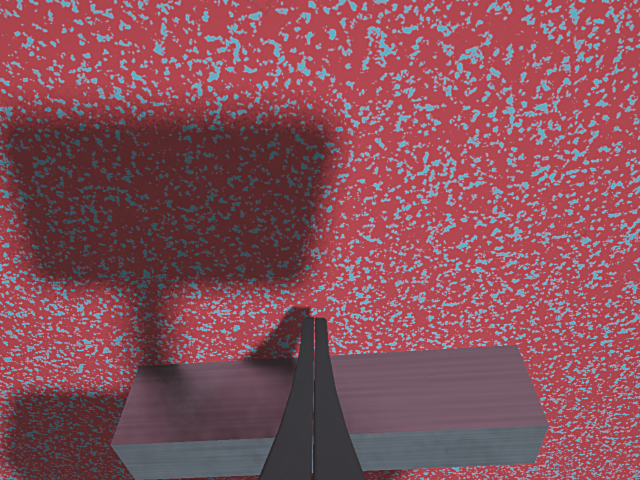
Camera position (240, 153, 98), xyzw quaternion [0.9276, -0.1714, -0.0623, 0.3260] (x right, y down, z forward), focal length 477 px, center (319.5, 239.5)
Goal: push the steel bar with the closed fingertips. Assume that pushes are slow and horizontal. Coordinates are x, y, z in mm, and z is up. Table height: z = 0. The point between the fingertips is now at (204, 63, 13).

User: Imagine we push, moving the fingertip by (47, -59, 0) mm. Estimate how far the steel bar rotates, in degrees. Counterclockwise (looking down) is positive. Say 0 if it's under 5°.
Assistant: -11

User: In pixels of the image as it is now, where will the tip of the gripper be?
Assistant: (522, 404)

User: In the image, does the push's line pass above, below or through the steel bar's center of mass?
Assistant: Above it

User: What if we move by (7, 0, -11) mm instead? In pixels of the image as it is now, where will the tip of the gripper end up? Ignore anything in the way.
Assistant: (338, 287)

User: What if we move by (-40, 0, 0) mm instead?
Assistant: (183, 356)

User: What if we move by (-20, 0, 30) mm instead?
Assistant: (229, 446)
